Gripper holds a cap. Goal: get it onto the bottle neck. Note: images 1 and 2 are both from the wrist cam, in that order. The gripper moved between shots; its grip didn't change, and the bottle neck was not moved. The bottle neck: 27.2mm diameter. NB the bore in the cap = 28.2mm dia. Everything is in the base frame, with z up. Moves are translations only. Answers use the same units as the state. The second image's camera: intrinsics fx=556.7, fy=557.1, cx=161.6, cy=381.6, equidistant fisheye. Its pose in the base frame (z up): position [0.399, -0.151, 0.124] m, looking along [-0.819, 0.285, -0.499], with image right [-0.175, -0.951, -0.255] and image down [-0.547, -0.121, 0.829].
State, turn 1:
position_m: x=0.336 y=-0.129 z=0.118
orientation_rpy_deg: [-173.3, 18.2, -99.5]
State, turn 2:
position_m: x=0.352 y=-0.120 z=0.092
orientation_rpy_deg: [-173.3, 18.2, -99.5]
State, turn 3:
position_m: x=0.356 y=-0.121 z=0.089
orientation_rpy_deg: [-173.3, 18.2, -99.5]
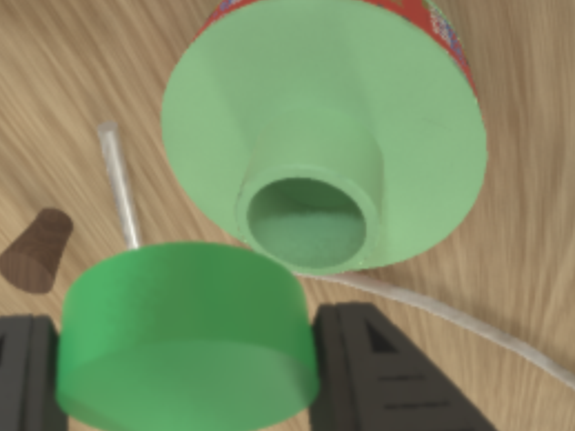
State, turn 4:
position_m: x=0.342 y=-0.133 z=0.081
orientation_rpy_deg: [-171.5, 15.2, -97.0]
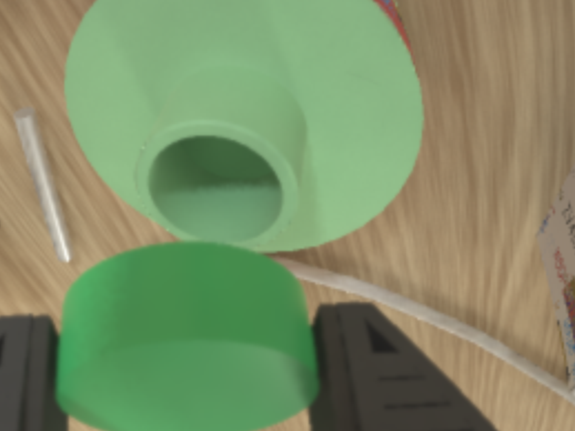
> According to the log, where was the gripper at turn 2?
x=0.352 y=-0.120 z=0.092

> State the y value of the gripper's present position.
-0.133

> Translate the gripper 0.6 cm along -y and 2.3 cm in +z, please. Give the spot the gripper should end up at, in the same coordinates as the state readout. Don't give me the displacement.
x=0.342 y=-0.139 z=0.104

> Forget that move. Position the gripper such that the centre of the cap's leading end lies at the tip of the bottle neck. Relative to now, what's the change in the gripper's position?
x=0.002 y=0.001 z=-0.024
